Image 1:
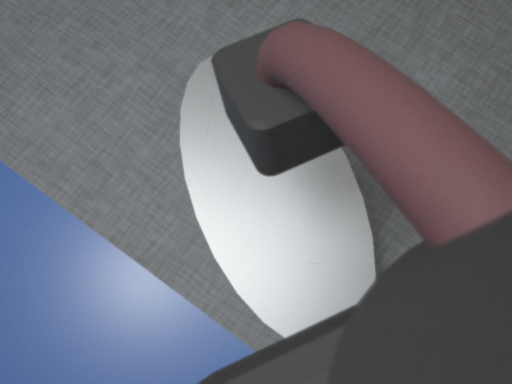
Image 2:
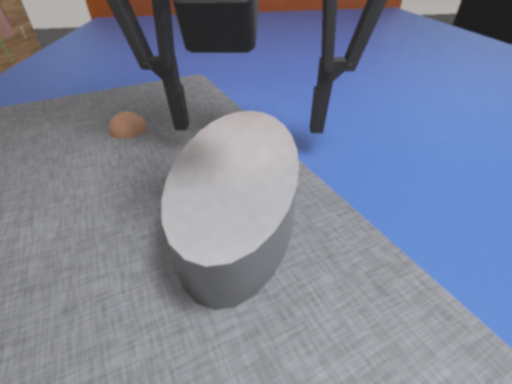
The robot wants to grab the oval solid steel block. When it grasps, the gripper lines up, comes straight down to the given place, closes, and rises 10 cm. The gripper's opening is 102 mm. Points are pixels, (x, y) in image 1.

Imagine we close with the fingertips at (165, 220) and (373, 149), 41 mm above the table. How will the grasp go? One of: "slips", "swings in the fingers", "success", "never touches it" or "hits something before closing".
never touches it
